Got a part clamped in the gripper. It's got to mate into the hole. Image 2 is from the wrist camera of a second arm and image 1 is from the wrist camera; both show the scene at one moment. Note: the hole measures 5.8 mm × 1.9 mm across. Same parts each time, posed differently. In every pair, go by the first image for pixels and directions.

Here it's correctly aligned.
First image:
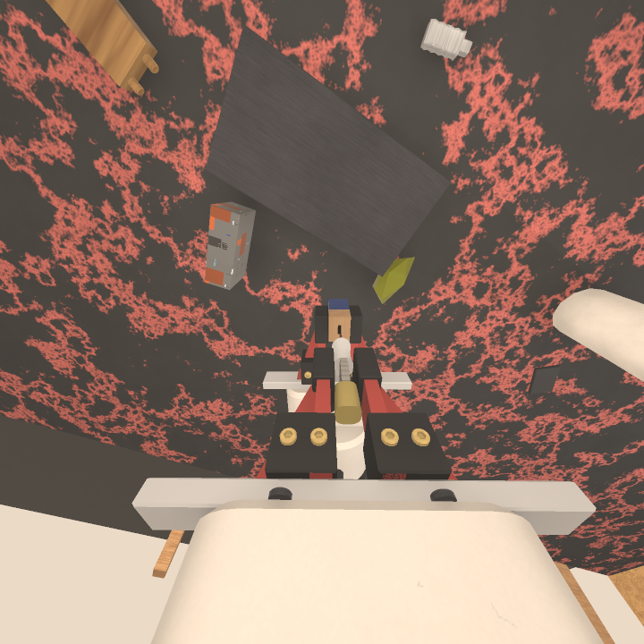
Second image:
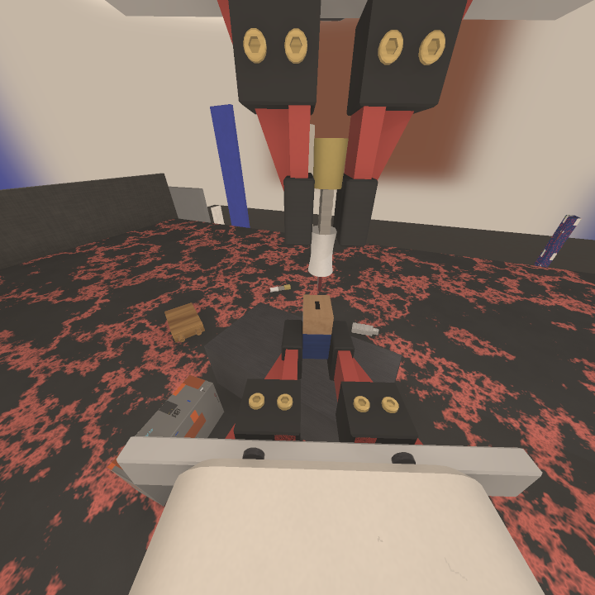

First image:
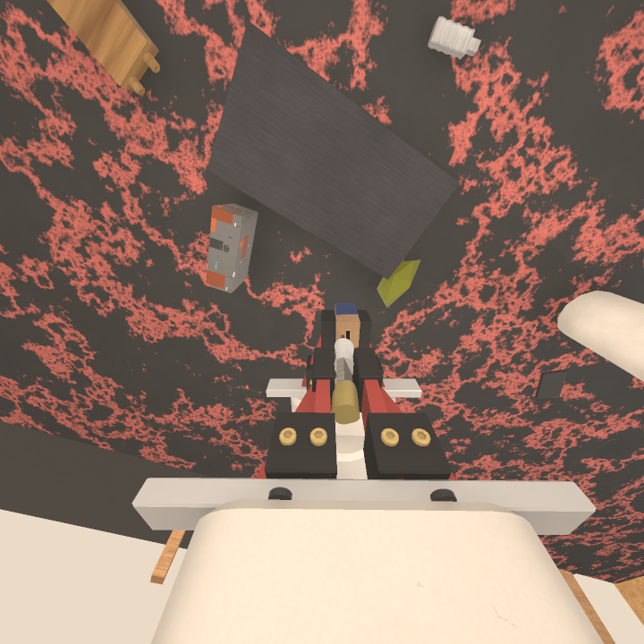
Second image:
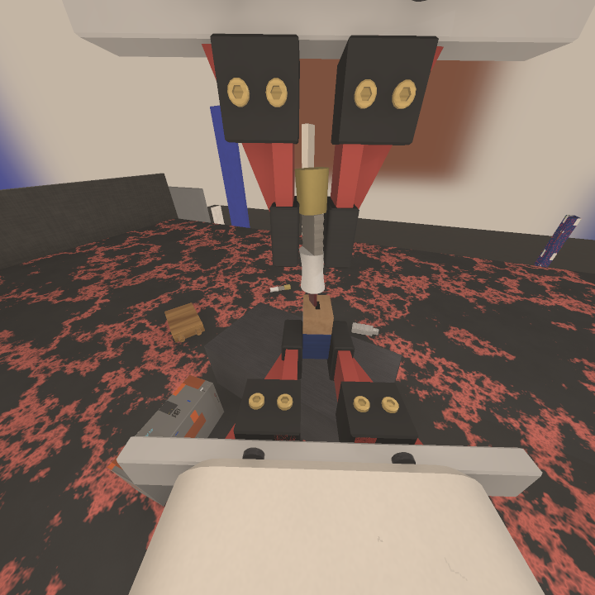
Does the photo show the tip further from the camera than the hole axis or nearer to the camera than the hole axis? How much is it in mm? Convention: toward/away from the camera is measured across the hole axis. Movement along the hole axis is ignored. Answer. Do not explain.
further, 0.3 mm
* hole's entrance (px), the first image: (347, 335)
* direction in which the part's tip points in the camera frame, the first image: [0.07, -0.48, 0.88]

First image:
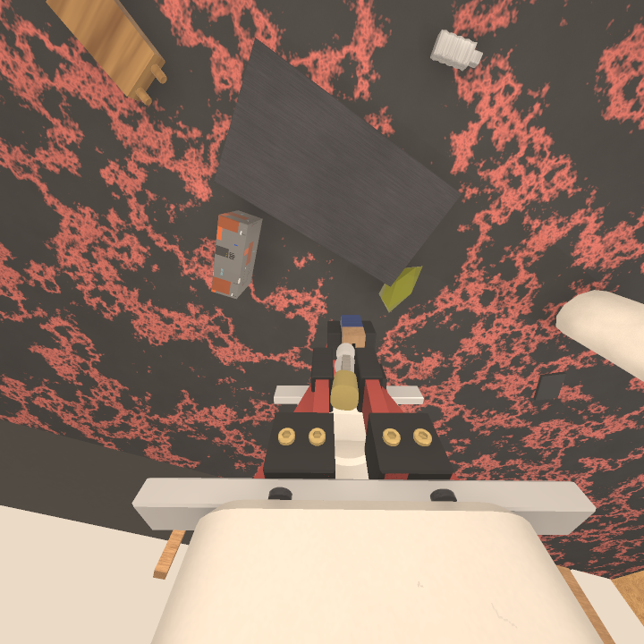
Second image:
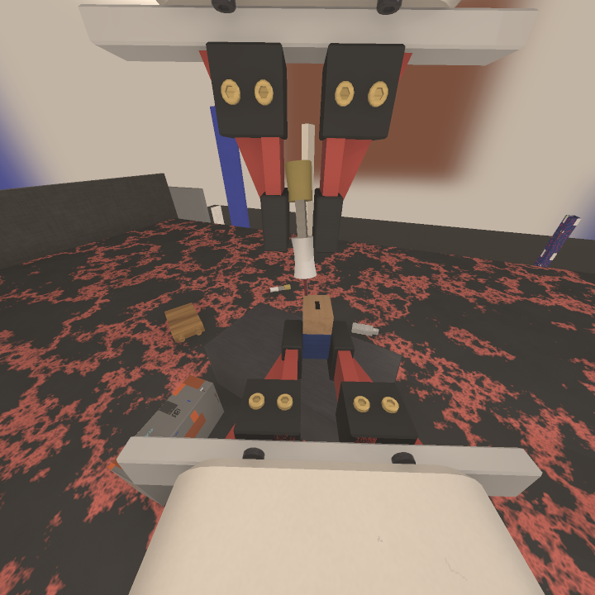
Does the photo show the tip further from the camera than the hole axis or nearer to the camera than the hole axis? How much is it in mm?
nearer, 3.4 mm
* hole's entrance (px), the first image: (353, 347)
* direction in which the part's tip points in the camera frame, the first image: [0.11, -0.24, 0.97]

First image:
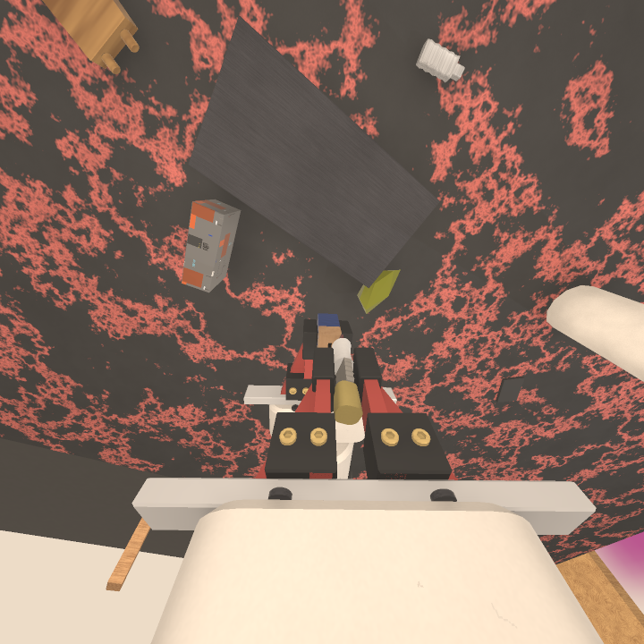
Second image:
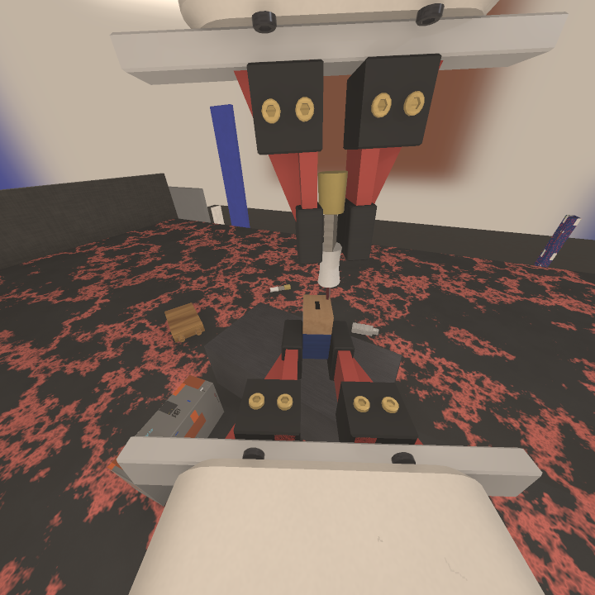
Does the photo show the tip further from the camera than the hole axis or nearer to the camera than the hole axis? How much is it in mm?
nearer, 4.9 mm
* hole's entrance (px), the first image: (329, 347)
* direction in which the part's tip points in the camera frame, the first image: [0.01, -0.49, 0.87]
